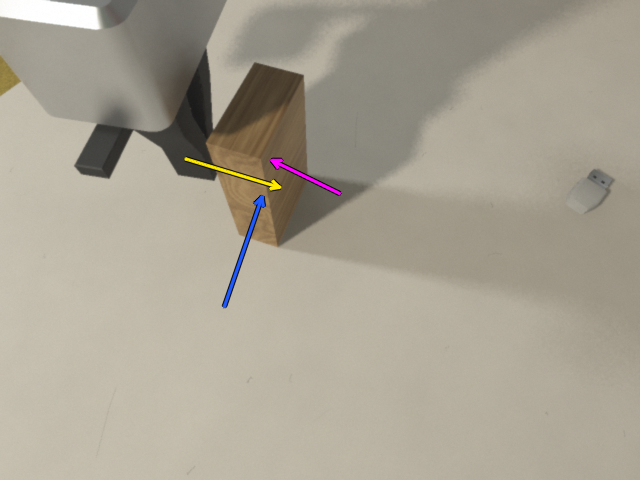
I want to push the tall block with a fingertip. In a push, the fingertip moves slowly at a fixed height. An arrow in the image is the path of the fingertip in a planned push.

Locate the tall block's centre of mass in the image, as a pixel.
[267, 165]
